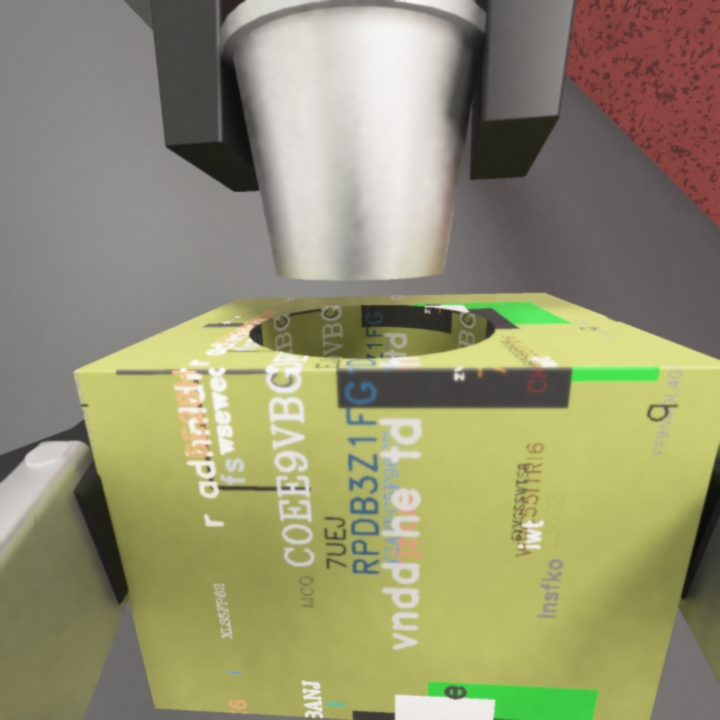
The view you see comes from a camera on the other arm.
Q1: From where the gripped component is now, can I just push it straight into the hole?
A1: Yes. It's lined up and straight, so slide it straight in.
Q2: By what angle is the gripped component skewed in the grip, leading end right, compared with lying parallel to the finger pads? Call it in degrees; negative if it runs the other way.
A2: -1
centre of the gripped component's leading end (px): (360, 271)
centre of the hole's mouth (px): (371, 324)
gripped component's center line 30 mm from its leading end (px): (356, 56)
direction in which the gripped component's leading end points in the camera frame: [0.02, 0.96, 0.29]
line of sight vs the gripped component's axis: 85°
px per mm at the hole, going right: 6.0
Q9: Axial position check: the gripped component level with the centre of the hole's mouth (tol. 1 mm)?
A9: no
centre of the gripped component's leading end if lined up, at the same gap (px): (369, 271)
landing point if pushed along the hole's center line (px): (361, 323)
